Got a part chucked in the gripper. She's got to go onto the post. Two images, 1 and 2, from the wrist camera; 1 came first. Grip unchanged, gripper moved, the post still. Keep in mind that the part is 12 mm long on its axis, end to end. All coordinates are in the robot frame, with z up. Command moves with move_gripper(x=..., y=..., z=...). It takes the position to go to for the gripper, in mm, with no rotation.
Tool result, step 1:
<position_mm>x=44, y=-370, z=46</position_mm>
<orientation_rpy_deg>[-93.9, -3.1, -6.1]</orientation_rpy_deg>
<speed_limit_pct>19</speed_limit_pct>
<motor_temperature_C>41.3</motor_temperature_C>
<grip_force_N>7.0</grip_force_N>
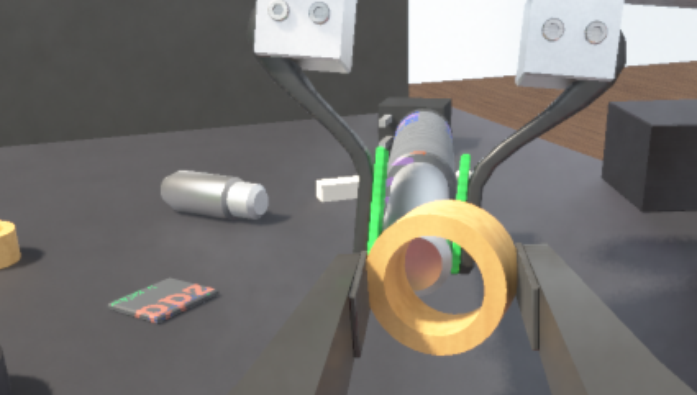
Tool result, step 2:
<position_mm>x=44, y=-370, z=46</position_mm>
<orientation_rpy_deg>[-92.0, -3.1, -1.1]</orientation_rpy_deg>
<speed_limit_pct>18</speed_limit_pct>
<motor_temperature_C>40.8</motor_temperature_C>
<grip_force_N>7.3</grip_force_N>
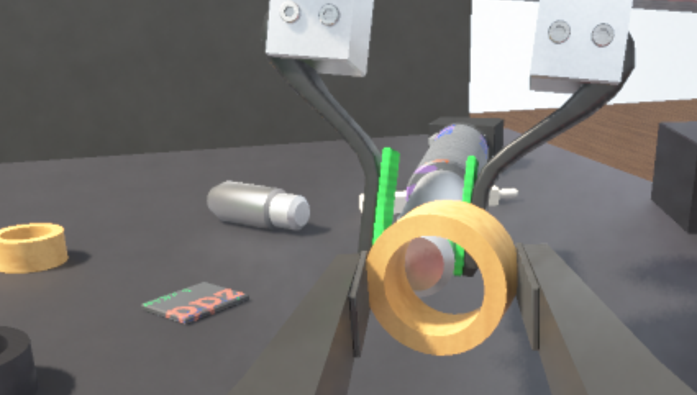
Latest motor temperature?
40.8 C

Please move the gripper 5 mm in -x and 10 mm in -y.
move_gripper(x=39, y=-380, z=46)
